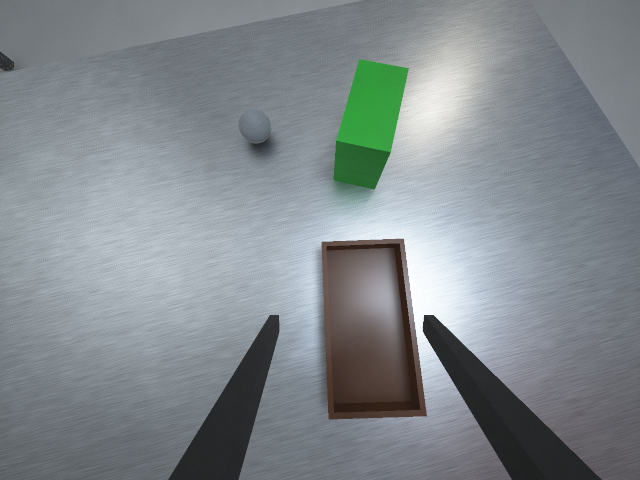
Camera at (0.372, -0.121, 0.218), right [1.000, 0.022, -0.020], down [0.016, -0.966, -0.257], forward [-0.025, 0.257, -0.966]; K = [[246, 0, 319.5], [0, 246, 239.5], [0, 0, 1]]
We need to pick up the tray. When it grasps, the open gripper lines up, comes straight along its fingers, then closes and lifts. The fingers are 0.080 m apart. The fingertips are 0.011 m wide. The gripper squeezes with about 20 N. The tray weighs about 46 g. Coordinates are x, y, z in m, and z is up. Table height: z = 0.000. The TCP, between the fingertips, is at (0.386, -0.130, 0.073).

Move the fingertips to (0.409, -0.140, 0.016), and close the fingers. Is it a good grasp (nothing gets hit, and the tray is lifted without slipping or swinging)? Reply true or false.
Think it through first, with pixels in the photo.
Open fingertips: (320, 331) and (424, 331)
Their height above the table: 0.016 m
Way in: clear.
The fingers overlap it by 0.008 m from their tips.
Width at the pads: 0.068 m
Once gripped, the pads press on it head-on.
Weight: about 46 g
Center of mass: (366, 320)
The pads can hold that.
Answer: true
